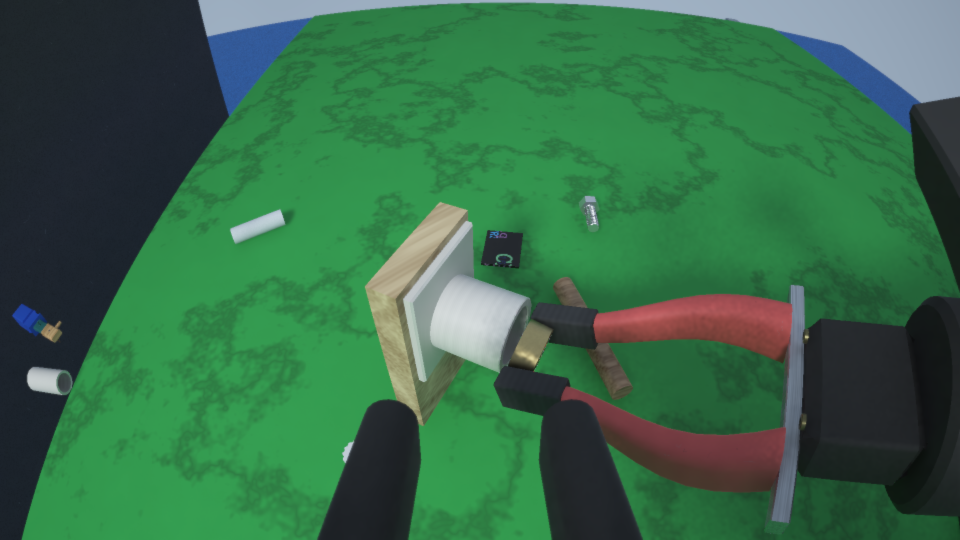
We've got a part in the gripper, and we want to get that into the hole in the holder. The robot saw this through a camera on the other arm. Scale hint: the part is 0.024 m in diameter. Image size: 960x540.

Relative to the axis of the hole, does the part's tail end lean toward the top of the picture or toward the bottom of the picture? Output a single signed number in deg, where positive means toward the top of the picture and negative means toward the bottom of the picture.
-5

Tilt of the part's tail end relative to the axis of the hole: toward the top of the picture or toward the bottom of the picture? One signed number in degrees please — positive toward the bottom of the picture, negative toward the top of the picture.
5

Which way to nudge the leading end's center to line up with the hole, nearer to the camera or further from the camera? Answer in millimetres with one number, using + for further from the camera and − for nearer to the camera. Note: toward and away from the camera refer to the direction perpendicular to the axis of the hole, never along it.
6

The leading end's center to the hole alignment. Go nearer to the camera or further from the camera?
Further

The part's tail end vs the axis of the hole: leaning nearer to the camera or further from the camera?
Further

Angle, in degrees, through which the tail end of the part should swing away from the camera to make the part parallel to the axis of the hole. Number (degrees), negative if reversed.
-7
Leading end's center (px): (518, 347)
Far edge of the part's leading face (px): (520, 347)
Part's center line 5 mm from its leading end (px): (530, 353)
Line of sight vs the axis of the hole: 78 degrees
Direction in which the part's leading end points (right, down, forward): [-0.89, -0.41, 0.20]
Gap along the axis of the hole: 4 mm
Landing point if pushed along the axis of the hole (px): (509, 344)
